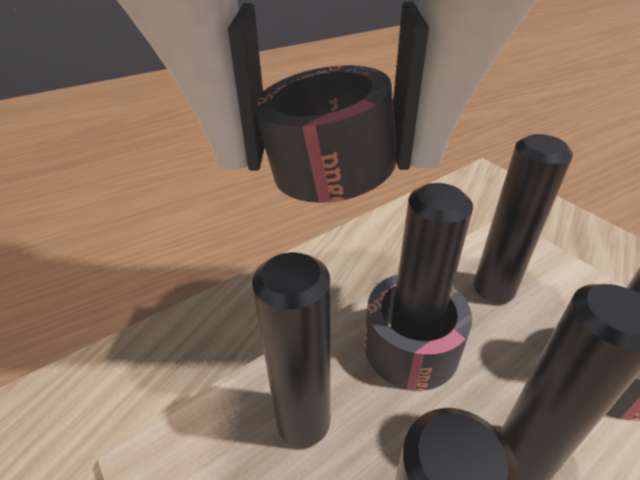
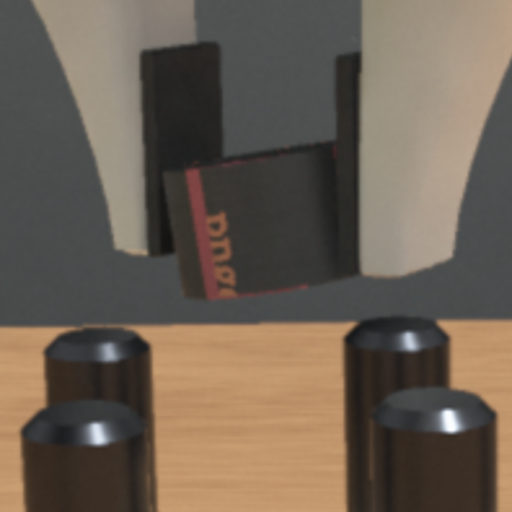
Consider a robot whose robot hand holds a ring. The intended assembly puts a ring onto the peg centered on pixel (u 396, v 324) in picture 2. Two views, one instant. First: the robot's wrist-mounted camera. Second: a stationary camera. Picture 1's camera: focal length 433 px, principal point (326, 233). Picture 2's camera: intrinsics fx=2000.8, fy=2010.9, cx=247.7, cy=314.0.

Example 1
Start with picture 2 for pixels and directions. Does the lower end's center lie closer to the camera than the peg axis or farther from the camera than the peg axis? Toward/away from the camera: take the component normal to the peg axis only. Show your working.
Picture 2: lower end at (283, 280), peg at (396, 324)
Picture 1: lower end at (334, 166), peg at (441, 196)
Let g be the gap along the axis, d the offset away from picture 2's camera, and s the offset to the right in picture 2
s ≈ -14.4 mm
In picture 2 it looks 6.2 mm out along the axis: 0.98 g + 0.21 d + 0.01 s = 6.2
In picture 1 it looks -23.8 mm across the axis (right is positive): -0.76 d + 0.65 s = -23.8
Solving: g = 2.4 mm, d = 19.0 mm
Answer: Farther
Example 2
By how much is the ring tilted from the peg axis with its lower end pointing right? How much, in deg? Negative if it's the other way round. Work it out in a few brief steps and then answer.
Lower end at (283, 280)
10 mm back along its center line: (271, 206)
If it were straight, that would be at (281, 206)
The difference has a component of 10.3 px left
At about 7.49 px/mm, that's 10.3 / 7.49 = 1.4 mm
Its rear end leans asin(1.4 / 10) = 8° that way, so its lower end points right
Answer: 8
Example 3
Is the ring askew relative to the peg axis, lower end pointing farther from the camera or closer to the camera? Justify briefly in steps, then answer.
If it were straight, the ring would be seen about 79° from end-on
It's seen about 84° from end-on
Its rear end leans 84 - 79 = 5° farther from the camera, so its lower end points closer to the camera
Answer: Closer
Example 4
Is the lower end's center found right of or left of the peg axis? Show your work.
Lower end at (283, 280), peg at (396, 324)
Gap along the axis ≈ 2.3 mm
Pushed straight on, it lands at (284, 296)
Its miss has a component of 111.5 px left
Scale that way ≈ 7.72 px/mm
Offset = 111.5 / 7.72 = 14.4 mm
Answer: Left
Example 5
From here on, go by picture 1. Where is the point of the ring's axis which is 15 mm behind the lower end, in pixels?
(322, 101)
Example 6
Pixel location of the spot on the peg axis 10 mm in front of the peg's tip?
(450, 153)
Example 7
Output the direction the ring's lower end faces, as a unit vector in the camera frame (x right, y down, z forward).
[0.17, 0.75, 0.64]
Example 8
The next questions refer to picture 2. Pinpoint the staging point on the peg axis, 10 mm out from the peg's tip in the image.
(395, 245)
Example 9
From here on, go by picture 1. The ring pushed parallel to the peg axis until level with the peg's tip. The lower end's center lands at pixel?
(334, 174)
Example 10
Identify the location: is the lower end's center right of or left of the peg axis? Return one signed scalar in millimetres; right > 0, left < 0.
-23.3
